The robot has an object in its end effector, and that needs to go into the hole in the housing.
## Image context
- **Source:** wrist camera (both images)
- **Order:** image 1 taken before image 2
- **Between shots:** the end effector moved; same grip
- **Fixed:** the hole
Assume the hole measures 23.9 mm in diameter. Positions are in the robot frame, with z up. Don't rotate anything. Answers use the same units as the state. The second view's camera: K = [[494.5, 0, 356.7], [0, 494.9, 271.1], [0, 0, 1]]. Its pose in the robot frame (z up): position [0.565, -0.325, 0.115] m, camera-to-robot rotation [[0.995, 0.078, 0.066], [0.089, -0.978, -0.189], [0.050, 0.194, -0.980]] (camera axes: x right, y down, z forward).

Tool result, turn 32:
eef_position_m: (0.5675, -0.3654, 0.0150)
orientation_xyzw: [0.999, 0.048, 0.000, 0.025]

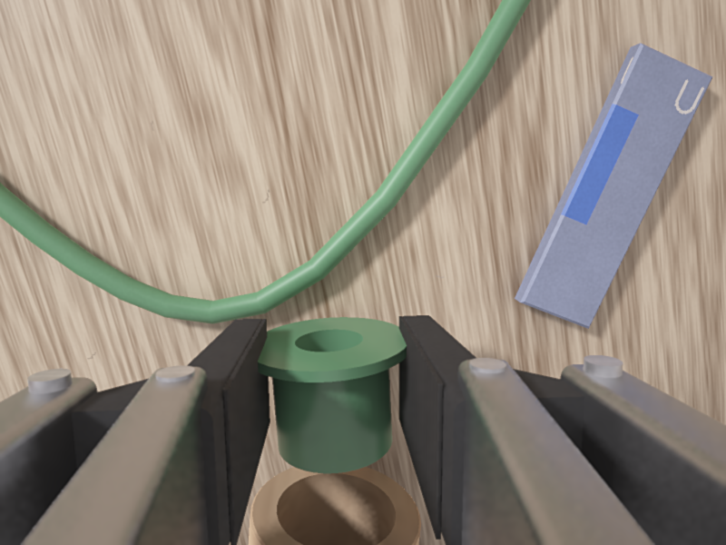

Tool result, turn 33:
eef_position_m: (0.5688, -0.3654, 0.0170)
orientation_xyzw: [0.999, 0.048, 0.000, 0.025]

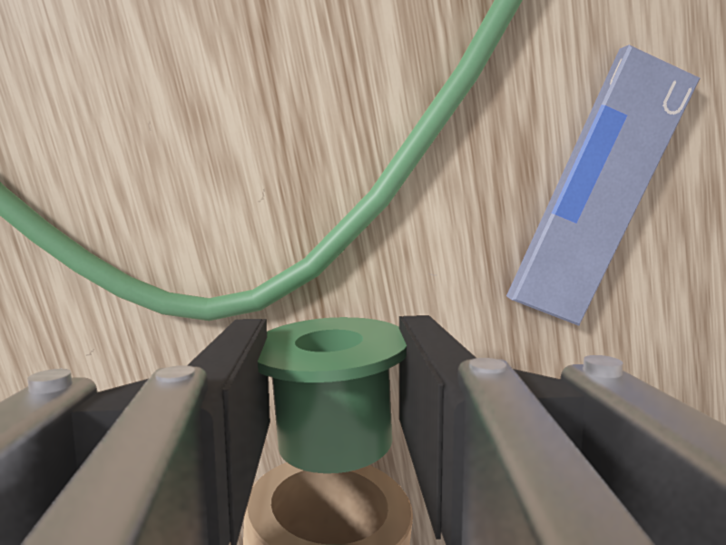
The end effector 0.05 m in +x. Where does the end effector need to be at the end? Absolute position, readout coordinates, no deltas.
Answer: (0.6188, -0.3654, 0.0170)
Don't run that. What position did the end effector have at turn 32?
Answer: (0.5675, -0.3654, 0.0150)
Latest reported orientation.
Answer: [0.999, 0.048, 0.000, 0.025]
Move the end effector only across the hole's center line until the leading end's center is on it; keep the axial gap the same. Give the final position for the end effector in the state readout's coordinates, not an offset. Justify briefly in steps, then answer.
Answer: Now at (0.5688, -0.3654, 0.0170)
Move by (-0.0002, 0.0000, 0.0039)
x: 0.5688 - 0.0002 = 0.5686
y: -0.3654 + 0.0000 = -0.3654
z: 0.0170 + 0.0039 = 0.0209
Answer: (0.5686, -0.3654, 0.0209)
